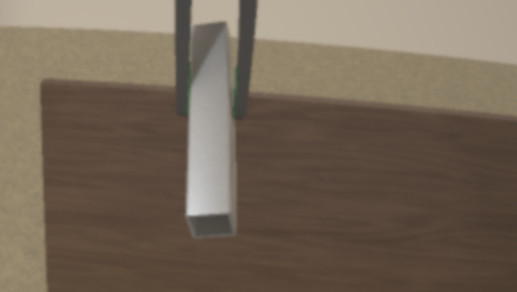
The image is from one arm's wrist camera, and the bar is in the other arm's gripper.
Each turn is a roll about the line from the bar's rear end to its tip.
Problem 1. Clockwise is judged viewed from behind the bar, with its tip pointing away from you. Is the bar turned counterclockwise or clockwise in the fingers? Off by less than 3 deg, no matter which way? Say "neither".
clockwise
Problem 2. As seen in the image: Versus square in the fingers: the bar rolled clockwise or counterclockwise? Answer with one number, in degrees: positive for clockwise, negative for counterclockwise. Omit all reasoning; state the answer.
-14
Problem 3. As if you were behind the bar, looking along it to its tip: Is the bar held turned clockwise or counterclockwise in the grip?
clockwise
